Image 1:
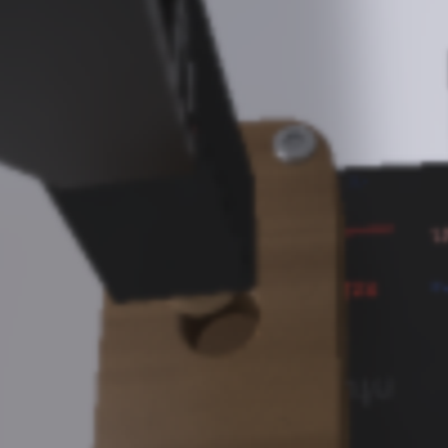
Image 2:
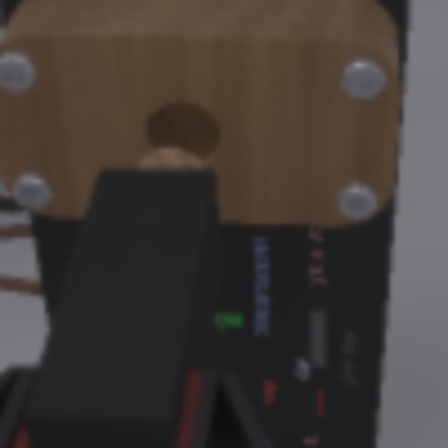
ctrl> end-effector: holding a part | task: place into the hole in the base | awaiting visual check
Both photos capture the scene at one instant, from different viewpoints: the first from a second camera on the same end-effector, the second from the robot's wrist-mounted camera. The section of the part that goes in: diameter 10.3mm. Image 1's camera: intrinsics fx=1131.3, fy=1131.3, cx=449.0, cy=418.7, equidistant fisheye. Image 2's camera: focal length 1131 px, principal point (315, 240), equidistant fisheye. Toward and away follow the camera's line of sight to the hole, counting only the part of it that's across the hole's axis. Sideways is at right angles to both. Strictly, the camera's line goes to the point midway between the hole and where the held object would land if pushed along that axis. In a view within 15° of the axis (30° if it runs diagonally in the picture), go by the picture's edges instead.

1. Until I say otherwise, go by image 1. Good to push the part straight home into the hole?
Yes. It's lined up and straight, so push it straight in.
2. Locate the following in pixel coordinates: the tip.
(202, 279)
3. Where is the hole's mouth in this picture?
(219, 316)
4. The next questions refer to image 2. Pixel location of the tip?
(172, 176)
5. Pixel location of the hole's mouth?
(182, 136)
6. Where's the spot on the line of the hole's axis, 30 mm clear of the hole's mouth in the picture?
(153, 264)
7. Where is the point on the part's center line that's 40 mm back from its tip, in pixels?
(126, 379)
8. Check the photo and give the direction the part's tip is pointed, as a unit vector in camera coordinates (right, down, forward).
[0.03, -0.61, 0.79]
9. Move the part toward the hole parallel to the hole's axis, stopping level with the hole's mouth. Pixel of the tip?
(182, 135)
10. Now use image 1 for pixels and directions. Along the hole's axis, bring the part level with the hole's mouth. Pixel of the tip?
(218, 317)
